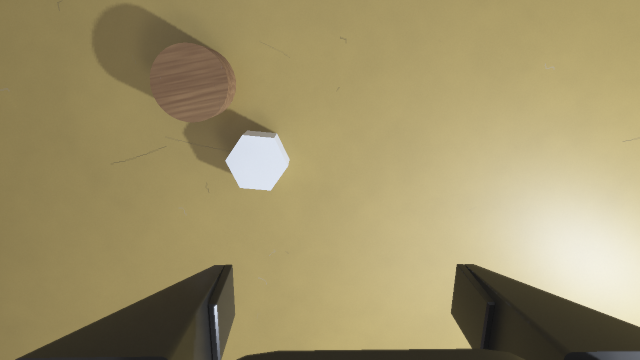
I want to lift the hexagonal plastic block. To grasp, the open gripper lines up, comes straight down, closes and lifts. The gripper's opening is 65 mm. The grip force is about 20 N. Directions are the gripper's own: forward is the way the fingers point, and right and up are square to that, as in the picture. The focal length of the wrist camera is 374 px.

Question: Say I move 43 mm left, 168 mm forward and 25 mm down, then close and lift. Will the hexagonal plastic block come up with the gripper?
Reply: No
